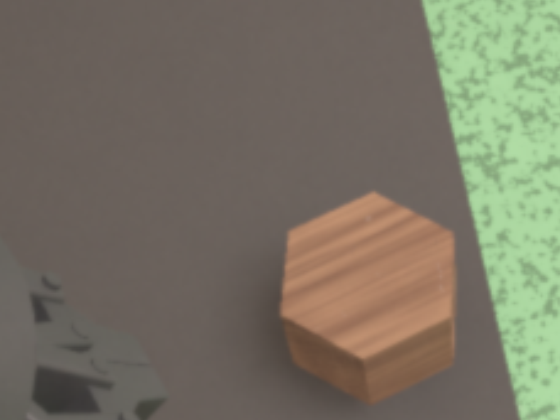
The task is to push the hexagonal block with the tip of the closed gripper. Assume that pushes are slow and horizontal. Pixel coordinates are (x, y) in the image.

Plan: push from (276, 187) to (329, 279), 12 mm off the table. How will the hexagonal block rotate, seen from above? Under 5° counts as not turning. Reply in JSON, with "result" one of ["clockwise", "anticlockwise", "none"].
{"result": "anticlockwise"}
